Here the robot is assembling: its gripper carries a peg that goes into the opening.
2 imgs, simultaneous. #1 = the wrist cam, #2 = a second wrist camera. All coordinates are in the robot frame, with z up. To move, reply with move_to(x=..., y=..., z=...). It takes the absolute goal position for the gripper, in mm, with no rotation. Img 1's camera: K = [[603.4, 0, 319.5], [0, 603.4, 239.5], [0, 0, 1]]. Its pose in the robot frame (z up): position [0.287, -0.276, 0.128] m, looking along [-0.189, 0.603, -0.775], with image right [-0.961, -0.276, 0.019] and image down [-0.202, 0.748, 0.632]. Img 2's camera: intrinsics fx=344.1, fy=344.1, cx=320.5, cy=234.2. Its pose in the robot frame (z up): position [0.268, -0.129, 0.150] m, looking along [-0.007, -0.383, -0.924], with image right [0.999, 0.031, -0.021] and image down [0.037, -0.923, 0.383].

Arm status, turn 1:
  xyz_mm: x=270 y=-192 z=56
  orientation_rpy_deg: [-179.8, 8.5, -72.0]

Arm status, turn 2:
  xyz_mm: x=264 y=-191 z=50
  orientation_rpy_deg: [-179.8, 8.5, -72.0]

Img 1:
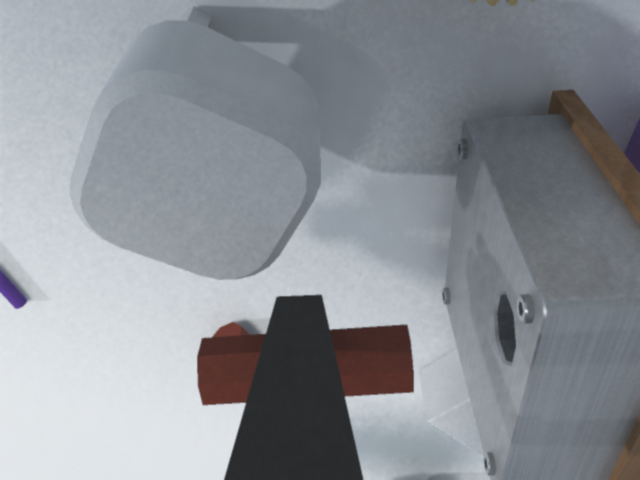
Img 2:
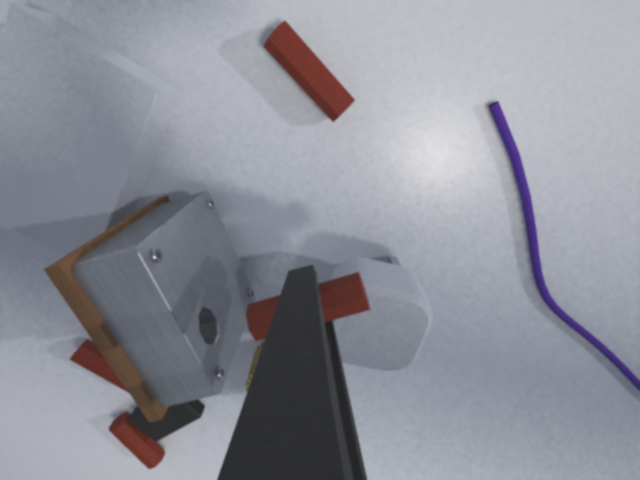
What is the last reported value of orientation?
[-179.8, 8.5, -72.0]
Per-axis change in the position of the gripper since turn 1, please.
x=-6 y=1 z=-6
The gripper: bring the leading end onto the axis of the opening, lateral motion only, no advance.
move_to(x=264, y=-191, z=44)
